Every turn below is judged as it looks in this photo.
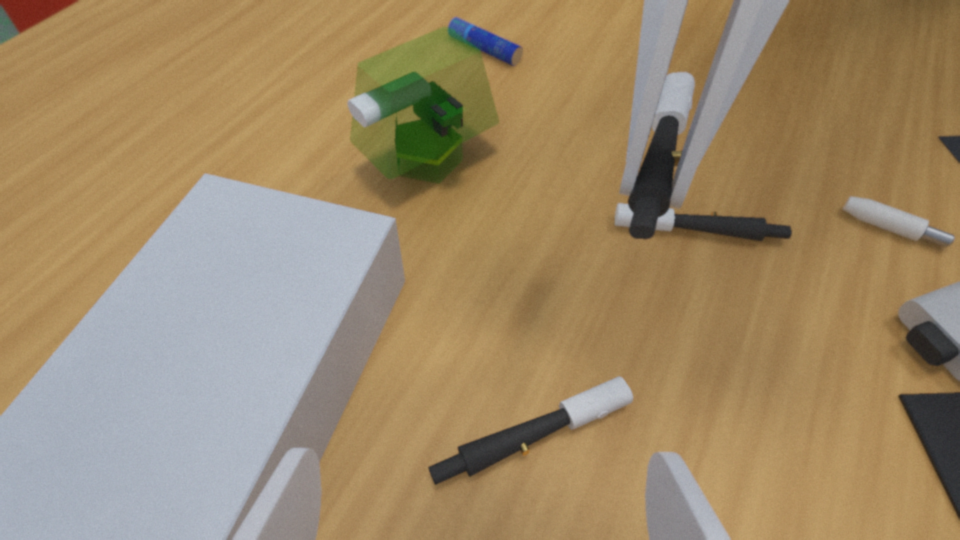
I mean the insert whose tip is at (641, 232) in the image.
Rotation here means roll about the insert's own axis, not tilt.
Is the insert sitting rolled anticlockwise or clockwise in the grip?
Anticlockwise
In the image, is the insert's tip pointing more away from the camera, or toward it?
Toward
